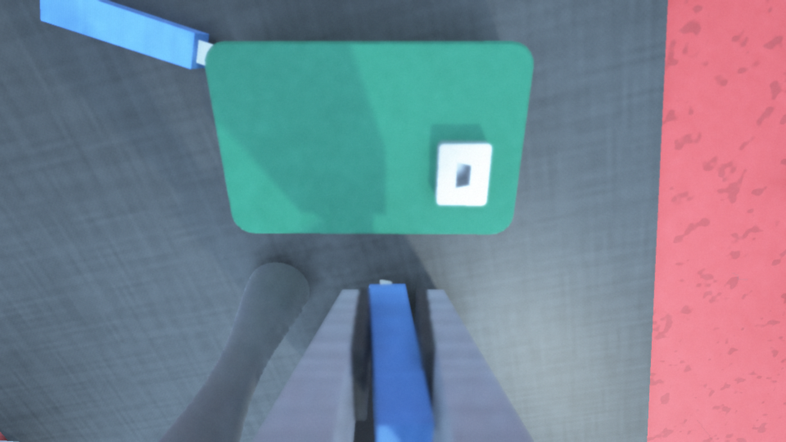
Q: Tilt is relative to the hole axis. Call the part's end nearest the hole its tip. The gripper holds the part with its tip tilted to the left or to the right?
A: The tip is tilted to the left.
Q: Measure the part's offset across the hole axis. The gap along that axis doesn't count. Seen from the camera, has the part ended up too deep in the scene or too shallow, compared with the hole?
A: Too deep
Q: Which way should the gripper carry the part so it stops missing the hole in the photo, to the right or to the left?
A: It should carry it to the right.
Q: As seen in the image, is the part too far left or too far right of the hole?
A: Too far left
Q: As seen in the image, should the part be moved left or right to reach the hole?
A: Right
